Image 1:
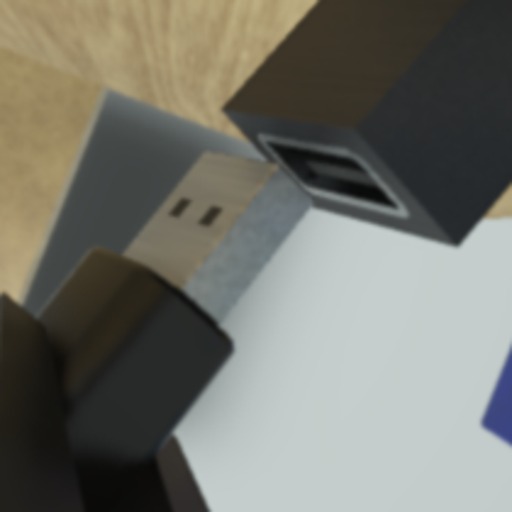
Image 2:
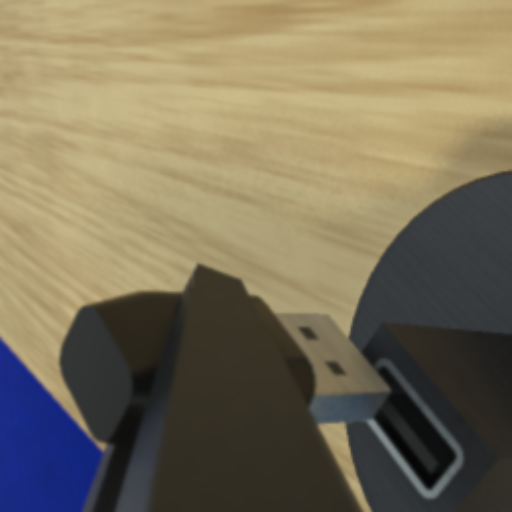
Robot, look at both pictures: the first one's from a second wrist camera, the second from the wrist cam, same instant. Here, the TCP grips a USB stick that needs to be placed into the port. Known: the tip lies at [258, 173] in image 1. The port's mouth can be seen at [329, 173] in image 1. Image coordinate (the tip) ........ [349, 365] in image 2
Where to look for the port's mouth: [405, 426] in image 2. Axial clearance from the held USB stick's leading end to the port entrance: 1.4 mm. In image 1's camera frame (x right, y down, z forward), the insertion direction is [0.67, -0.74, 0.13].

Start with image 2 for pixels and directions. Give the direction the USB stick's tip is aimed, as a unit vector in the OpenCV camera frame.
[0.80, 0.09, 0.59]
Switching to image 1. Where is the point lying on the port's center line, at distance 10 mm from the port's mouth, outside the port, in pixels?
[238, 277]
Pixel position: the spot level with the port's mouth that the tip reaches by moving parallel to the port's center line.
[270, 160]
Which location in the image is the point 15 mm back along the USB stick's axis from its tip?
[140, 324]
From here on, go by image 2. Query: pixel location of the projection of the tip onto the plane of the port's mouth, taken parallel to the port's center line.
[358, 365]
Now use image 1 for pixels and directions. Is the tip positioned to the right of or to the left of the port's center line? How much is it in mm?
3.9 mm left
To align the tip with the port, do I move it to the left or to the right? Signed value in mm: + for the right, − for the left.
3.9
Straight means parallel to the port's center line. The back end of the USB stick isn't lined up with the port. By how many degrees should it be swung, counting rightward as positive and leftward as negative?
-3°
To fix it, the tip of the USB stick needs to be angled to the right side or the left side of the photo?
It needs to be angled to the right side.
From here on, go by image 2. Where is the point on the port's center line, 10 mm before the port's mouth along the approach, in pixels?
[337, 426]
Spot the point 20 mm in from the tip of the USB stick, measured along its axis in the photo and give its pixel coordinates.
[203, 369]
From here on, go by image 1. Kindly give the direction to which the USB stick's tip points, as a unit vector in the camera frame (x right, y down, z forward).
[0.63, -0.77, 0.14]
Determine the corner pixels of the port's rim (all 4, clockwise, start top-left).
[263, 139], [356, 157], [403, 210], [305, 186]
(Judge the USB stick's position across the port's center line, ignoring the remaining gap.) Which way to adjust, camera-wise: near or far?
Near.
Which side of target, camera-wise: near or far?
Far.
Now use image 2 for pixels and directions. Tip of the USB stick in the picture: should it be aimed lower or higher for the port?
lower
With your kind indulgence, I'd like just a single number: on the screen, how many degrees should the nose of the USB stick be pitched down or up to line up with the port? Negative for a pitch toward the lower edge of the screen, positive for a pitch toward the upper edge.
-3°
